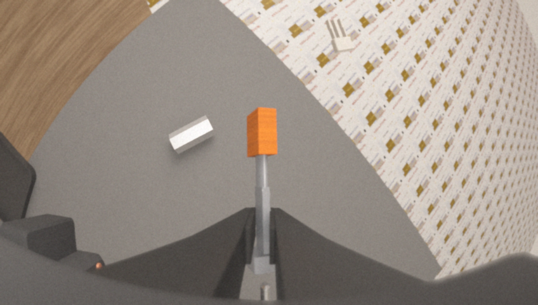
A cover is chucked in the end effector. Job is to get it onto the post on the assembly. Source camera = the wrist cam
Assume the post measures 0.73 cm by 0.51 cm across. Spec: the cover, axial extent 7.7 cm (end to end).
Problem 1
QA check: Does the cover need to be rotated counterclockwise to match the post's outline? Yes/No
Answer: No
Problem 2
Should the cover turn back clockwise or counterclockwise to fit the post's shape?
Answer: clockwise
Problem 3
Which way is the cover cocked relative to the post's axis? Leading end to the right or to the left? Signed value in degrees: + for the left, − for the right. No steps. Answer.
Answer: 0.0
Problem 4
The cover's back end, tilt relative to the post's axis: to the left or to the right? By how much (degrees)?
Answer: 0.0 degrees
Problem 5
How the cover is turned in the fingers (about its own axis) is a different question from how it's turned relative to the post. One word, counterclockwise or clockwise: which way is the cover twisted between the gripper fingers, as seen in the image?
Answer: counterclockwise
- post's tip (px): (265, 283)
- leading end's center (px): (264, 266)
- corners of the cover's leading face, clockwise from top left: (244, 263), (271, 259), (285, 270), (254, 275)
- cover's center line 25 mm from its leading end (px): (262, 219)
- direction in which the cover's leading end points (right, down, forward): [0.02, 1.00, -0.09]
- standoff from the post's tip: 9.1 mm
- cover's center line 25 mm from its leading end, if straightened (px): (262, 219)
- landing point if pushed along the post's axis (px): (264, 282)
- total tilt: 0.0 degrees
